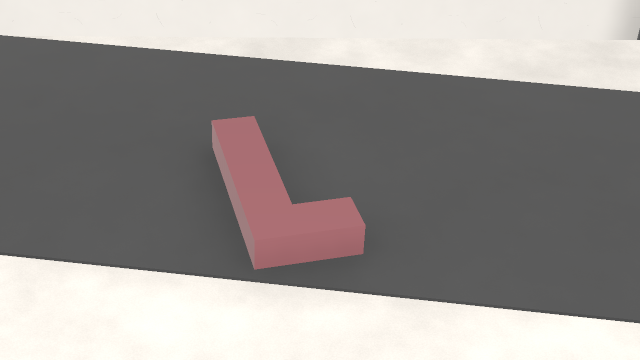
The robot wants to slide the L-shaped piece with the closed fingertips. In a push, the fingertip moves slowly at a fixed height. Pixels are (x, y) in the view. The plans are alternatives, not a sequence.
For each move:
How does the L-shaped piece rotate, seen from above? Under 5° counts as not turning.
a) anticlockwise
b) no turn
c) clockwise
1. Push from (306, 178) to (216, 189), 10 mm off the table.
a
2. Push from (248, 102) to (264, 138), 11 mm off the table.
b
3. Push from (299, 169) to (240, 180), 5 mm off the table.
a
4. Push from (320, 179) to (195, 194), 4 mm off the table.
a
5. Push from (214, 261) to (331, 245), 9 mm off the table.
a
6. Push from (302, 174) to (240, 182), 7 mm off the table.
a
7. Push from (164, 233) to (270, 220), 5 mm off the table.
a
